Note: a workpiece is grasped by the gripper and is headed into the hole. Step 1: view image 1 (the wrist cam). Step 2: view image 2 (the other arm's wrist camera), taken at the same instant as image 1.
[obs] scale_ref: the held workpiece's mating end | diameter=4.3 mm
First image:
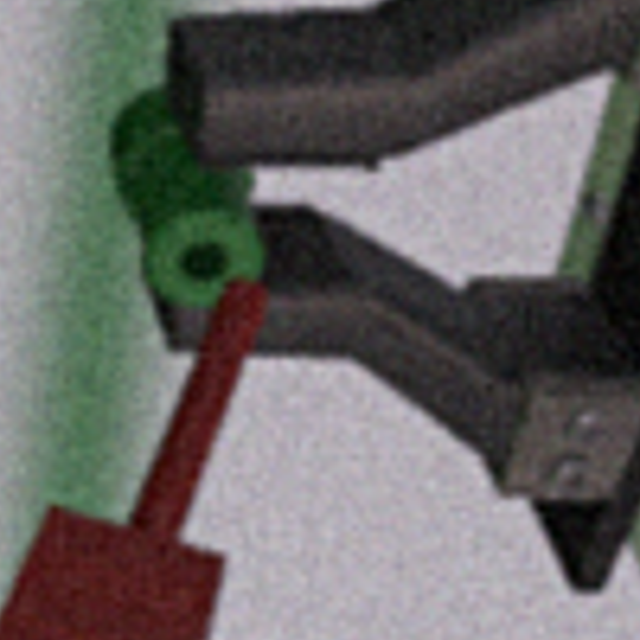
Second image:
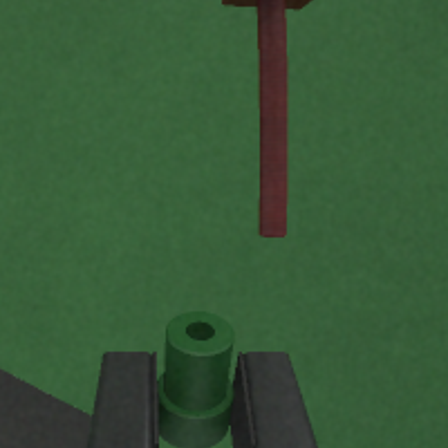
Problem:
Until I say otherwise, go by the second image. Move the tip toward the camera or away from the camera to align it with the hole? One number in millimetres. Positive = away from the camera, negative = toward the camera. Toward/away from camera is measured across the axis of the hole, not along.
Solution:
-2.2

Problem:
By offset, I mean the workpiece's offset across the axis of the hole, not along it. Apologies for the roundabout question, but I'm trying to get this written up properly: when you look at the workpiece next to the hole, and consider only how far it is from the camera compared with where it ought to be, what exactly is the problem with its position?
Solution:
It's too far from the camera

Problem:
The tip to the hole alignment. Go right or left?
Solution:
left

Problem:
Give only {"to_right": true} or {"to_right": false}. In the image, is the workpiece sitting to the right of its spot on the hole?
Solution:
{"to_right": true}

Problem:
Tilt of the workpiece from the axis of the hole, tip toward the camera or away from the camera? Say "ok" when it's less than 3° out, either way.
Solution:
toward

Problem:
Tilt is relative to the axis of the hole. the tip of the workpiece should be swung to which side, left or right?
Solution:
left

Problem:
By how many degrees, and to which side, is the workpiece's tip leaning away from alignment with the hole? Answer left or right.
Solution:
5.6 degrees, right
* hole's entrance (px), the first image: (204, 262)
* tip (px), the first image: (245, 295)
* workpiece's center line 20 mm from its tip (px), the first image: (190, 437)
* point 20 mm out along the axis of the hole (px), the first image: (232, 388)
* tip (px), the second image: (272, 235)
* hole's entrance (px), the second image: (200, 330)
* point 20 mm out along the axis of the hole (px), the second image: (208, 230)
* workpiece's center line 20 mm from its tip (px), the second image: (273, 107)
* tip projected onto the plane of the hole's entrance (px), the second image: (257, 330)
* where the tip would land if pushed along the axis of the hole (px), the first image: (214, 178)

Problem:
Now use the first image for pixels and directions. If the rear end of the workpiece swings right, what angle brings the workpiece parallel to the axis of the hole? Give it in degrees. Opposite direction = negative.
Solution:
20.5
